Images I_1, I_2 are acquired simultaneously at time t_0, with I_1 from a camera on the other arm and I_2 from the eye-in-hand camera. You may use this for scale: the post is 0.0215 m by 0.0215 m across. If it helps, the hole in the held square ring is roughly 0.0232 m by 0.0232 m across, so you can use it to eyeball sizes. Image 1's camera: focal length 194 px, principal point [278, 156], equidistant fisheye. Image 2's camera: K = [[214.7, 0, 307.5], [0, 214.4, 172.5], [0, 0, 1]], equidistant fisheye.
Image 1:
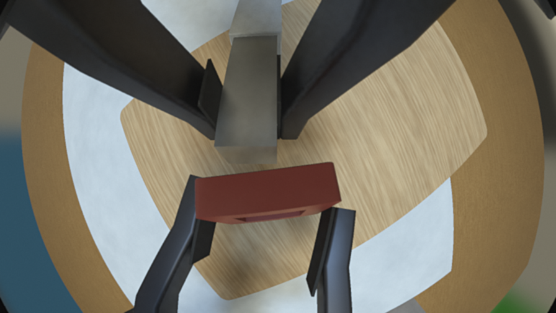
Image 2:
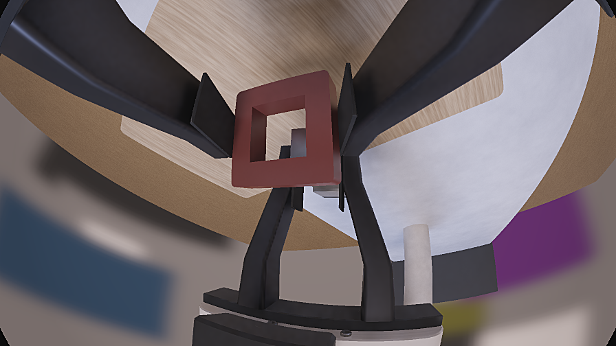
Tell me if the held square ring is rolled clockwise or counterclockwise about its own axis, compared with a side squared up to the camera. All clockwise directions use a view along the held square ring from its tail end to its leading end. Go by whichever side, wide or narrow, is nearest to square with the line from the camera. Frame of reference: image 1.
counterclockwise
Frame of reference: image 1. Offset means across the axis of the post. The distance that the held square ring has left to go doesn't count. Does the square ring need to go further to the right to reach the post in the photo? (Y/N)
N
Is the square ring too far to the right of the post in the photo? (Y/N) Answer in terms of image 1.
Y
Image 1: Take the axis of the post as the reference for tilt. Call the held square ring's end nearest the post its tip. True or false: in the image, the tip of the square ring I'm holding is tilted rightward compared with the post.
False
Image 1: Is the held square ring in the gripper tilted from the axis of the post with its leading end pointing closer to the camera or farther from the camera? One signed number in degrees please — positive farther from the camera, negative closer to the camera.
5
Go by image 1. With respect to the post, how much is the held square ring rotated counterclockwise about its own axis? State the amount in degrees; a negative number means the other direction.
1
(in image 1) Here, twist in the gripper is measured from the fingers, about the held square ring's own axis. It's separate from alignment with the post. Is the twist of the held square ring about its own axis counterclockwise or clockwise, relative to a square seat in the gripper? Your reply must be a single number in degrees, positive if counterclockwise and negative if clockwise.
1
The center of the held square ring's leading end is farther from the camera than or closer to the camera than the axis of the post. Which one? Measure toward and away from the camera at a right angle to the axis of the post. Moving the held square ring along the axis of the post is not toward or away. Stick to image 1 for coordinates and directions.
farther
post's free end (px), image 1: [249, 156]
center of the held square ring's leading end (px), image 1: [267, 186]
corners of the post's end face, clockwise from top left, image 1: [213, 146], [276, 146], [277, 163], [228, 163]
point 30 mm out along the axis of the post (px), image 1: [246, 236]
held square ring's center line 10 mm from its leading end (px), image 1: [271, 213]
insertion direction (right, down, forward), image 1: [0.00, -0.95, 0.31]
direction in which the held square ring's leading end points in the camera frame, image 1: [-0.13, -0.92, 0.37]
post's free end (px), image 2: [313, 149]
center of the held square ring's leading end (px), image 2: [289, 136]
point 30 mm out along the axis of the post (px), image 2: [293, 122]
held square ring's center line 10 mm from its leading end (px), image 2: [278, 129]
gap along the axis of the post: 11.5 mm
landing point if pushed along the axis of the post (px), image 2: [297, 145]
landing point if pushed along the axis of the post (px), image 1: [268, 157]
